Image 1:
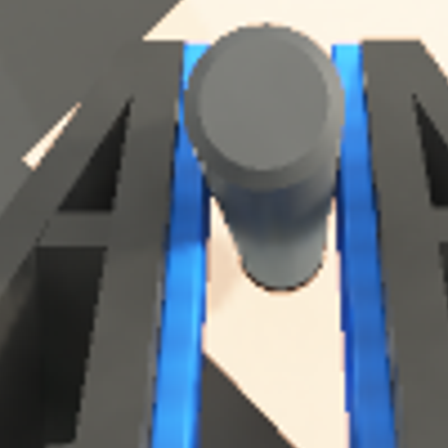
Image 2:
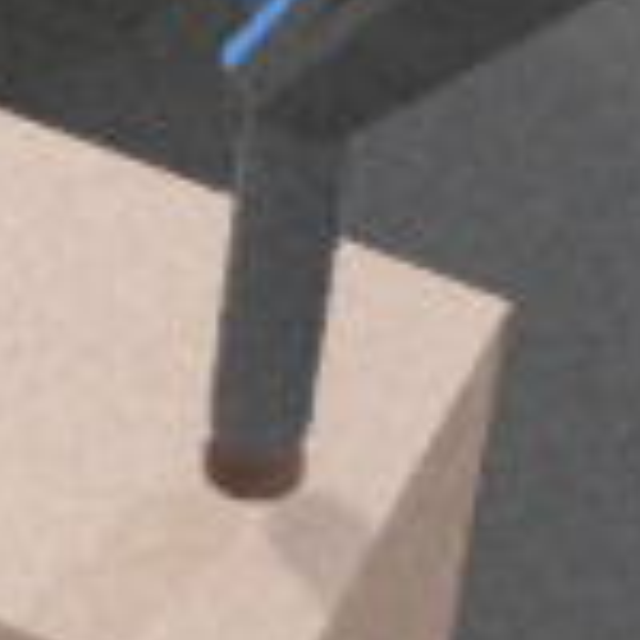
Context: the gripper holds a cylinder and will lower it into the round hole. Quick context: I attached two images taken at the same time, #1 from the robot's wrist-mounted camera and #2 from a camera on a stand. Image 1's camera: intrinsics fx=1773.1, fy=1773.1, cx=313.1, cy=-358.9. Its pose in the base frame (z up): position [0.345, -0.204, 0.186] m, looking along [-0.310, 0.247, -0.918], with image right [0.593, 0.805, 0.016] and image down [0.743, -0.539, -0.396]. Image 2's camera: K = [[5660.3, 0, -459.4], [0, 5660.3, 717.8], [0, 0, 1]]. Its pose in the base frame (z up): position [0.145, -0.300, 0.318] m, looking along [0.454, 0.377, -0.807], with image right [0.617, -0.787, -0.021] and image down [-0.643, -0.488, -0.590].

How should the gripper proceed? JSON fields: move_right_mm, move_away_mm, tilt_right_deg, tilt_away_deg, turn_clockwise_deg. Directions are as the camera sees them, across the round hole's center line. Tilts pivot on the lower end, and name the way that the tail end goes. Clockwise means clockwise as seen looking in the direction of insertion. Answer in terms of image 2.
{"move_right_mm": 0.0, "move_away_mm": 0.0, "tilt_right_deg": 0, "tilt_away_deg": 1, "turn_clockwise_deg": 0}

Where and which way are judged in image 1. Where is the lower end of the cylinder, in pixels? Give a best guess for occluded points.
(281, 241)

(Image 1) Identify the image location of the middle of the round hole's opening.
(281, 246)

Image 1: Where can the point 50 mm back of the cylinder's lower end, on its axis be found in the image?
(269, 149)

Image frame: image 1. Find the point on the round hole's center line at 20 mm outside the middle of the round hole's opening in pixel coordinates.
(281, 219)

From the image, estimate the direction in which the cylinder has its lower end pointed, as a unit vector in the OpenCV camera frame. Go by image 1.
[-0.01, 0.39, 0.92]

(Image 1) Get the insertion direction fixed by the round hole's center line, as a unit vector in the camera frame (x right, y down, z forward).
[-0.02, 0.40, 0.92]

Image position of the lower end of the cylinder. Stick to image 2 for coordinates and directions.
(257, 425)

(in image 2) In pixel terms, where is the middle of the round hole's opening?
(254, 461)

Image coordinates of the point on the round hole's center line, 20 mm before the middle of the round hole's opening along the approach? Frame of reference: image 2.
(281, 244)

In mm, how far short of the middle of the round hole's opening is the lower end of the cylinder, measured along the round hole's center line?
3.5 mm

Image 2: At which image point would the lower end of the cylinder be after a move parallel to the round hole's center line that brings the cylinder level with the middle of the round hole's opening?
(253, 461)

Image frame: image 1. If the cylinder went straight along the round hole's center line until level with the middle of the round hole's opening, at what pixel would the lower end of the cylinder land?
(281, 245)
